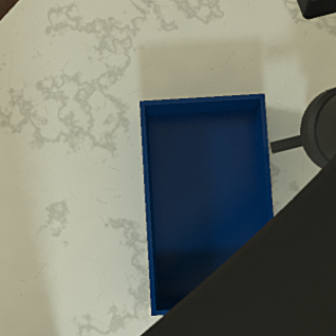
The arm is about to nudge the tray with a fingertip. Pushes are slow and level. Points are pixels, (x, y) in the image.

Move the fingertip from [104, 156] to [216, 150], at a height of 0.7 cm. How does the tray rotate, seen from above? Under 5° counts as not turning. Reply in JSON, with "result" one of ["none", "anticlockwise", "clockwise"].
{"result": "clockwise"}

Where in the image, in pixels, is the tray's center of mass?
[207, 204]

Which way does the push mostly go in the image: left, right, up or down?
right
